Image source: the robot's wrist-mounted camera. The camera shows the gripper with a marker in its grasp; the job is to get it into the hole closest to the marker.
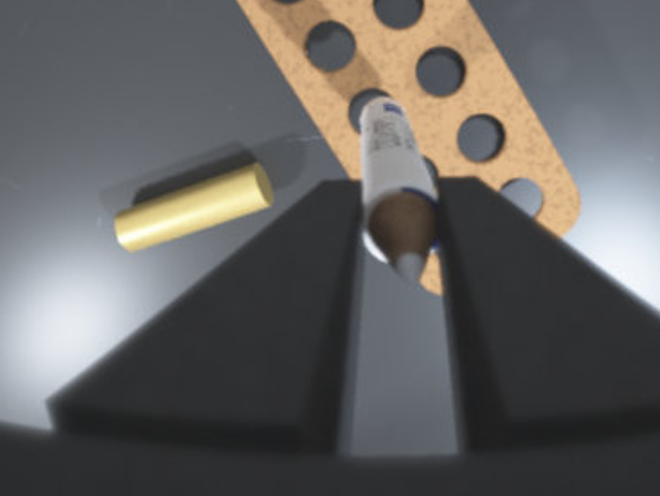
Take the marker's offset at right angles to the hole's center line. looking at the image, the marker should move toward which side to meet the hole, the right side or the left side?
the left side

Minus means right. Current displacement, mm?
-4.1 mm

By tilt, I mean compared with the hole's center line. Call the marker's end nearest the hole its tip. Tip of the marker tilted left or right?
Left
